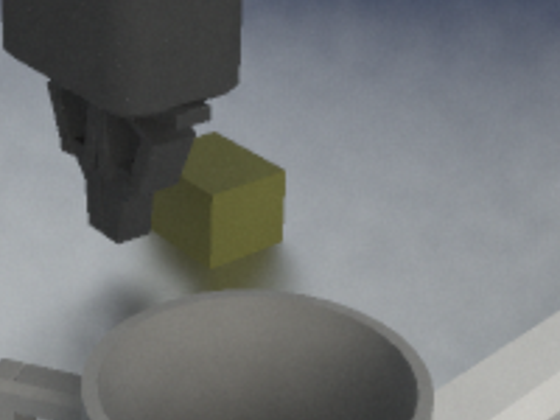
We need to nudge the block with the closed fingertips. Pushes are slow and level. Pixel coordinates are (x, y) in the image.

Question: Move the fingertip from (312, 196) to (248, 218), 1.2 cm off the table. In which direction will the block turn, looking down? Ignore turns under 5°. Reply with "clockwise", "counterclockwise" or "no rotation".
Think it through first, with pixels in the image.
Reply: In the image, it goes mostly left.
The center of mass is at (212, 197). Projected to the push's height, it's at (212, 205).
The push's line passes below the center of mass.
Pushing left, below the center of mass, turns it clockwise.
Answer: clockwise
